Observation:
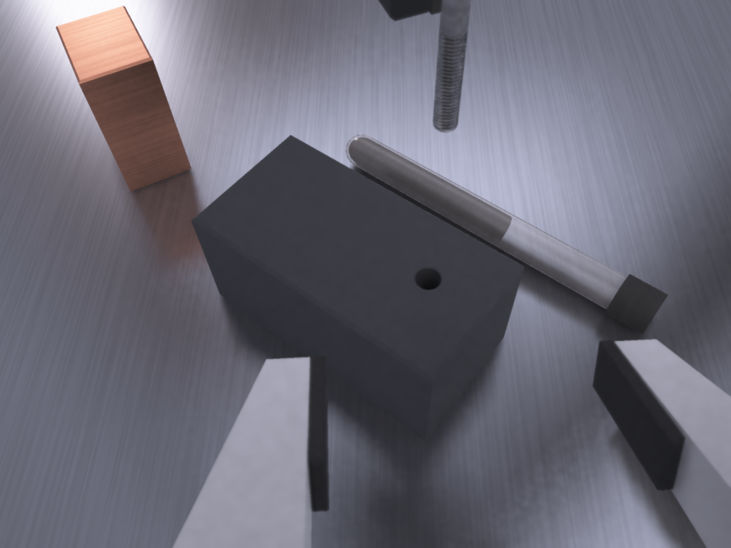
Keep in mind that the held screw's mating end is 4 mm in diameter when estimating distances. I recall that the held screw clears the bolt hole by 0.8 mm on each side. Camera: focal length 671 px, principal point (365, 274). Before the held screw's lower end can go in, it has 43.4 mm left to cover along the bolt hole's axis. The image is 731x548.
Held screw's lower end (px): (445, 124)
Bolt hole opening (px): (428, 278)
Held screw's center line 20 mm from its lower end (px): (455, 10)
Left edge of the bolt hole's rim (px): (415, 277)
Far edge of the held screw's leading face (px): (445, 115)
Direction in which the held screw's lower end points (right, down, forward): [0.03, 0.56, 0.83]
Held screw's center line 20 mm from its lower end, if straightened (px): (455, 10)
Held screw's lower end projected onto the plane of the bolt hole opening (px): (430, 278)
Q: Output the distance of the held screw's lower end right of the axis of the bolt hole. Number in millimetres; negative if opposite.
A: 0.6
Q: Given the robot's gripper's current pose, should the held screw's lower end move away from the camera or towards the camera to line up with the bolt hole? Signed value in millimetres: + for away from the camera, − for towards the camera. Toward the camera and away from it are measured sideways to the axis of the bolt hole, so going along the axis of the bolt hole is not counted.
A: 0.1
